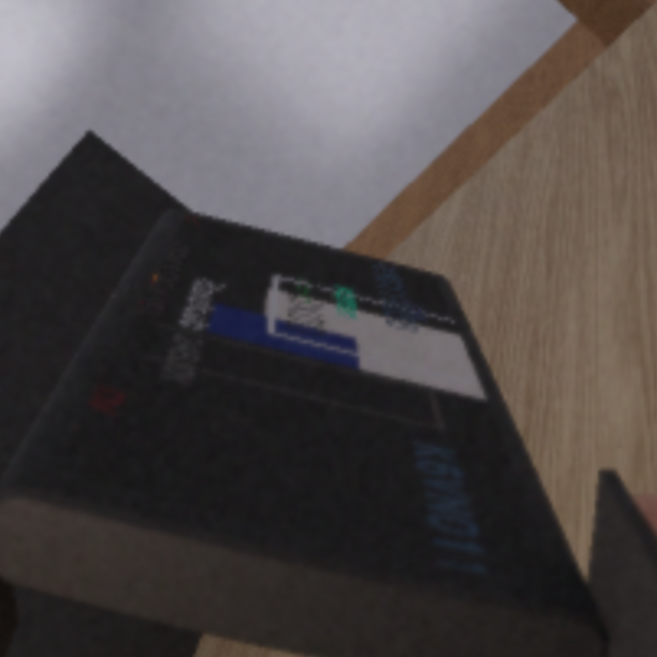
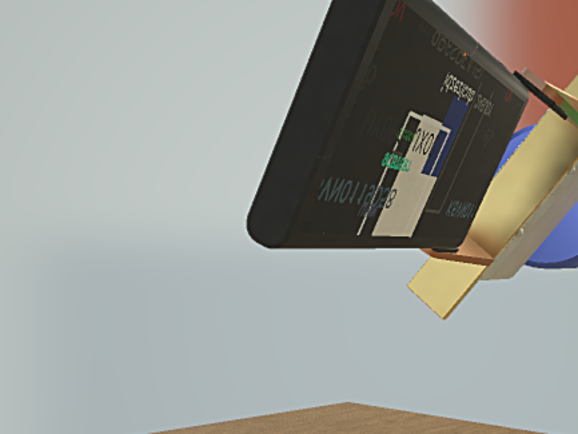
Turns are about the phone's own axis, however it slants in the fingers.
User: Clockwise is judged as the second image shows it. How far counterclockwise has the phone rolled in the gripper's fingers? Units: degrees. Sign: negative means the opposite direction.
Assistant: 15
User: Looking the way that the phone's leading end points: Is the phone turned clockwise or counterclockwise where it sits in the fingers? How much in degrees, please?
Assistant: 15 deg clockwise
